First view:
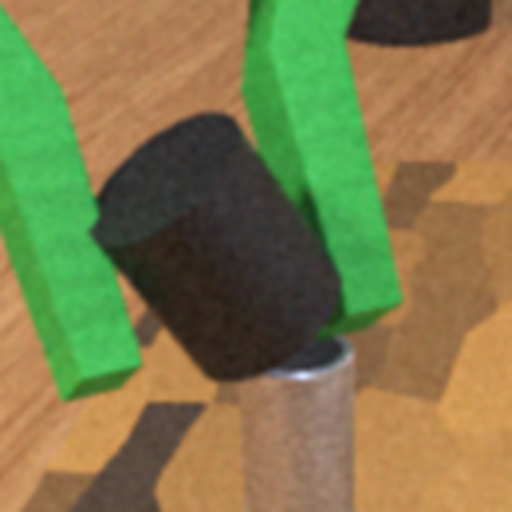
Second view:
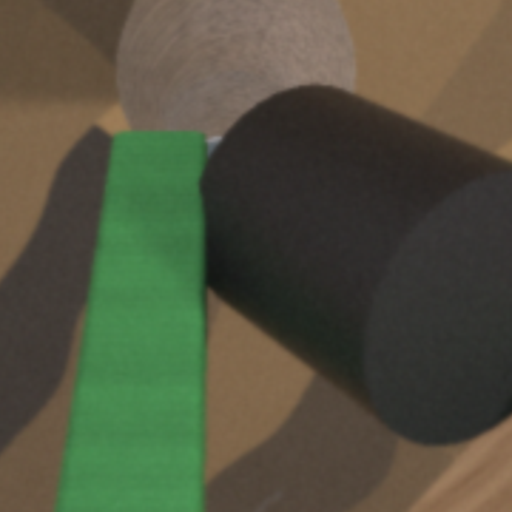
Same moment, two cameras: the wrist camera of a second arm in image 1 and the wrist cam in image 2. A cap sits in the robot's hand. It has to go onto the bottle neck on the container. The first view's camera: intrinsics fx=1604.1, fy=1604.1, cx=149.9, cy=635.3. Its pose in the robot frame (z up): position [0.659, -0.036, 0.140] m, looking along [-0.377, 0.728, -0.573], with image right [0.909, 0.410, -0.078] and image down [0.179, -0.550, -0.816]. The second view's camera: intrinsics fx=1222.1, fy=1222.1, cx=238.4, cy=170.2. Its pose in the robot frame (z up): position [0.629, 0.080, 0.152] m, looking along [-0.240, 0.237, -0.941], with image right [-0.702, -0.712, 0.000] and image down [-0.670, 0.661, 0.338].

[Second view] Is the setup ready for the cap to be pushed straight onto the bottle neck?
Not yet. Tilt the cap's back end 32 deg left and 3 deg toward the camera, pivoting on its leading end. Move the cap 4.2 mm left and 2.7 mm away from the camera. Then slide it straight on.
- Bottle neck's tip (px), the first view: [295, 350]
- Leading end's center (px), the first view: [268, 319]
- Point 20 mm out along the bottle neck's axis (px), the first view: [289, 154]
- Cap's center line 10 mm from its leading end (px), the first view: [212, 245]
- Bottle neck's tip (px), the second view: [234, 212]
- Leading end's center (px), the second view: [294, 202]
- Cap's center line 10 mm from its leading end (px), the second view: [386, 255]
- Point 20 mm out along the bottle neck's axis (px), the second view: [233, 342]
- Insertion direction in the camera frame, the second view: [0.00, -0.34, 0.94]
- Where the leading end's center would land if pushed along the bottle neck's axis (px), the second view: [291, 174]
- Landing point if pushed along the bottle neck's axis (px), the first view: [270, 370]
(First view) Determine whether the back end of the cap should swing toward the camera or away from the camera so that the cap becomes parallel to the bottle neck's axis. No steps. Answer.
Away
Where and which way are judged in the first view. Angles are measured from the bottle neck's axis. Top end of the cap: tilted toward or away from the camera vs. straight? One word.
toward
